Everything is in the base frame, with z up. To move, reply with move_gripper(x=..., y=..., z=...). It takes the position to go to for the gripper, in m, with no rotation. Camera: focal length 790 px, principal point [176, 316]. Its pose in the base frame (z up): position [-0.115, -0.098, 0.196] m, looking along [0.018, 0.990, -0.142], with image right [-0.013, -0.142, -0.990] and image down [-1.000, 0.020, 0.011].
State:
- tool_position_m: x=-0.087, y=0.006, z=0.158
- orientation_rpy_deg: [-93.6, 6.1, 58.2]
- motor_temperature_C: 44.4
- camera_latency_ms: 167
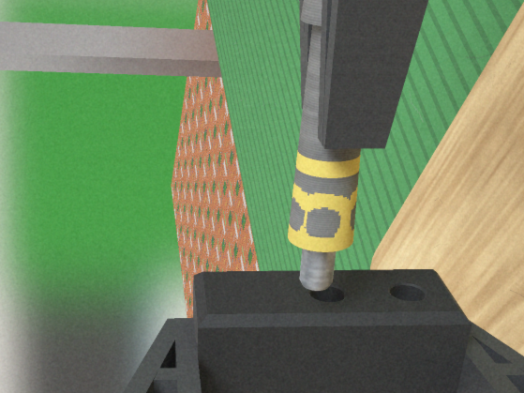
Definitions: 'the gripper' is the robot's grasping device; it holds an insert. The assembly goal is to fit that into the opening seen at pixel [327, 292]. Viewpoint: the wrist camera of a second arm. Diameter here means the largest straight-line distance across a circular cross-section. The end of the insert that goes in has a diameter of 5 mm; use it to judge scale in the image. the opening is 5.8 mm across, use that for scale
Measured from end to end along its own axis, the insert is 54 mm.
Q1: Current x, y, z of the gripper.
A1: x=-0.087, y=0.006, z=0.158

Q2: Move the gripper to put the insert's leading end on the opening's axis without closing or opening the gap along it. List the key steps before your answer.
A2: Now at x=-0.087, y=0.006, z=0.158
Move by x=0.004, y=0.006, z=-0.005
x: -0.087 + 0.004 = -0.083
y: 0.006 + 0.006 = 0.012
z: 0.158 - 0.005 = 0.153
Final answer: move_gripper(x=-0.083, y=0.012, z=0.153)
